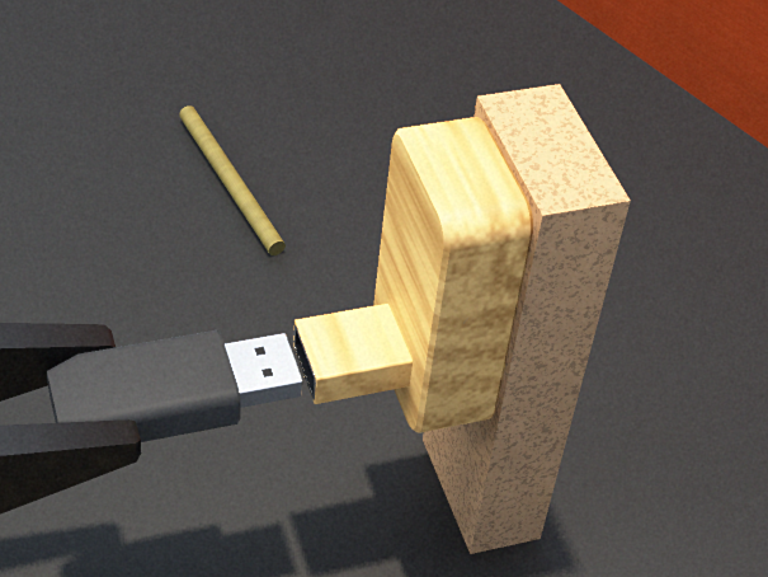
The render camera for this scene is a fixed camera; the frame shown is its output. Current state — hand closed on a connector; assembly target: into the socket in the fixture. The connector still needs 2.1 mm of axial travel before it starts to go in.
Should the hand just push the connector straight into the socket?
Yes. It's lined up and straight, so push it straight in.
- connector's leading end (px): (293, 364)
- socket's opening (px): (304, 361)
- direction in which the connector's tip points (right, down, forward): [0.96, -0.17, 0.23]
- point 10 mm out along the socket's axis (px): (251, 371)
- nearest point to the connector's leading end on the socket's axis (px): (293, 363)
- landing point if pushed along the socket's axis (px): (304, 362)
